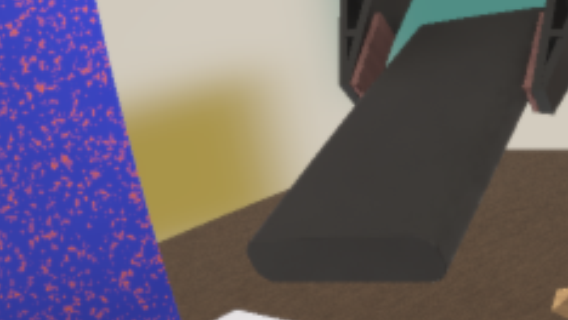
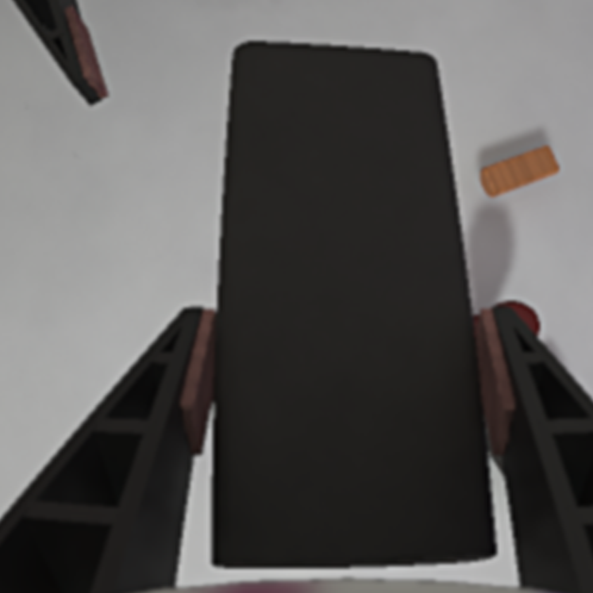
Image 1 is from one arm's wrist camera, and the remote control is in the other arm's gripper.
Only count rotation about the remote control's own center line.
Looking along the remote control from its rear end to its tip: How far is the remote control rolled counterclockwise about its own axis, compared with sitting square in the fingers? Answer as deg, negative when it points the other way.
-8
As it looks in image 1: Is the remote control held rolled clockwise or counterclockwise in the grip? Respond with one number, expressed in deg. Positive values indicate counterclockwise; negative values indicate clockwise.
8
